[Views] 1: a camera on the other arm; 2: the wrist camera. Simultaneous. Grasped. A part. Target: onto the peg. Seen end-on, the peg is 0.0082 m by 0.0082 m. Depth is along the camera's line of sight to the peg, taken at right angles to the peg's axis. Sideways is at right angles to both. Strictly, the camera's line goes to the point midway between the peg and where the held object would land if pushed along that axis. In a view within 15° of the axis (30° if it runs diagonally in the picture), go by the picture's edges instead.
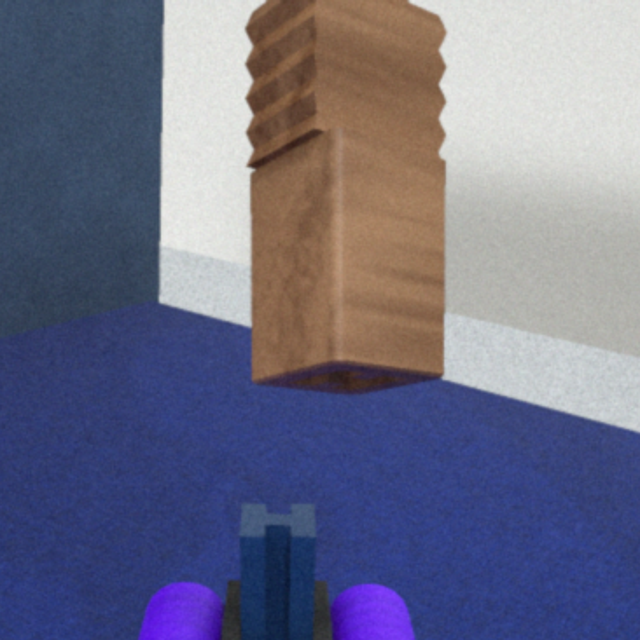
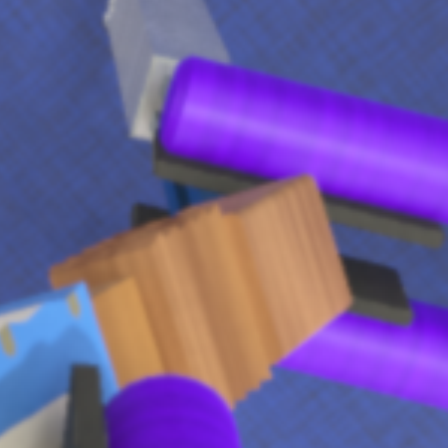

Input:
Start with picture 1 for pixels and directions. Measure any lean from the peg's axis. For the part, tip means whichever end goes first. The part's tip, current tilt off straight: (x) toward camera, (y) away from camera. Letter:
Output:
x

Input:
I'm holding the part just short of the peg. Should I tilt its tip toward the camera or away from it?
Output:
Away from the camera.

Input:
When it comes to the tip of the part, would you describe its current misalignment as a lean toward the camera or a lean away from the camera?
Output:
Toward

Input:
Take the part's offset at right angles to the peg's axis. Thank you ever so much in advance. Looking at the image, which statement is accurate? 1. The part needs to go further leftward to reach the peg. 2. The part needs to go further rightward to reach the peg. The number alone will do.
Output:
1

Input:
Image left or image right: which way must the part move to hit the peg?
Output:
Image left

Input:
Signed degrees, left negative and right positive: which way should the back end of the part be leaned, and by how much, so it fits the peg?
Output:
+2°
